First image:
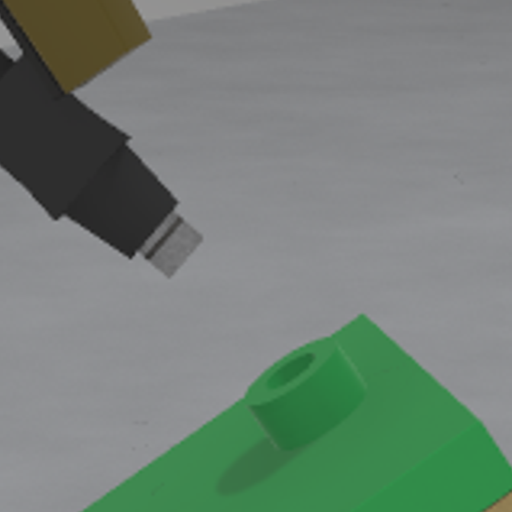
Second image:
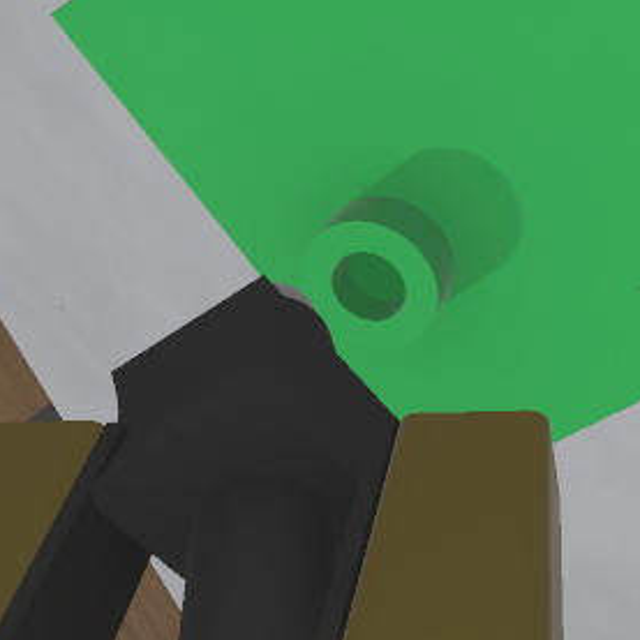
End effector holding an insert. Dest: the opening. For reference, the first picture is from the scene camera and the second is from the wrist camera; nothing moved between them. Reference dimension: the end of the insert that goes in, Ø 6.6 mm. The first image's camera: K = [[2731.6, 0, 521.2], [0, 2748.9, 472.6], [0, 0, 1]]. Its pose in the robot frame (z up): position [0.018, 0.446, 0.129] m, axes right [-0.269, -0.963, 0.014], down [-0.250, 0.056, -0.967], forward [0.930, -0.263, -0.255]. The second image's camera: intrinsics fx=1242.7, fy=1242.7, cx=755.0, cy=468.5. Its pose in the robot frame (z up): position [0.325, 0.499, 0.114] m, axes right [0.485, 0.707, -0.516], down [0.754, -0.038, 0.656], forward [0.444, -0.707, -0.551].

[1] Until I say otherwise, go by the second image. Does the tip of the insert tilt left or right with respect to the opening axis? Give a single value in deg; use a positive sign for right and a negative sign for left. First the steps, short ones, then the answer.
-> Tip at [275, 316]
30 mm back along its center line: [265, 530]
If it were straight, that would be at [100, 515]
The difference has a component of 146.2 px right
At about 15.25 px/mm, that's 146.2 / 15.25 = 9.6 mm
Its back end leans asin(9.6 / 30) = 19° that way, so its tip points left
Answer: -19
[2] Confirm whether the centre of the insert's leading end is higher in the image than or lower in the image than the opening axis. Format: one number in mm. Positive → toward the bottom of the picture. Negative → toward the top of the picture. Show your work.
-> Tip at [275, 316], opening at [368, 287]
Gap along the axis ≈ 20.7 mm
Pushed straight in, it lands at [353, 226]
Its miss has a component of 60.9 px toward the top of the picture
Scale that way ≈ 9.58 px/mm
Offset = 60.9 / 9.58 = 6.4 mm
Answer: -6.4
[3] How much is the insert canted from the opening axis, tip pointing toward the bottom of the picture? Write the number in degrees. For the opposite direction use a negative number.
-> -4
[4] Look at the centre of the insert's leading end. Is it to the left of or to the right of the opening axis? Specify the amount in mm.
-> 0.5 mm left
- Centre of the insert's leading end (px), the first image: [186, 258]
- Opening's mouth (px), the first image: [289, 371]
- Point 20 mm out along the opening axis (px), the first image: [200, 242]
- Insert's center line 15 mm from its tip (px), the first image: [91, 175]
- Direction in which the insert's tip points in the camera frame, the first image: [0.75, 0.64, 0.16]
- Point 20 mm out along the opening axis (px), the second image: [298, 379]
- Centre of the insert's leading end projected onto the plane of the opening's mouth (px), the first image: [280, 394]
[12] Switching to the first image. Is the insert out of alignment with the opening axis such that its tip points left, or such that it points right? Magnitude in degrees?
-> 15 degrees right
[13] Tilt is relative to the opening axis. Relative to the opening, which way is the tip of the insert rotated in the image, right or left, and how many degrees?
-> Right, 15 degrees
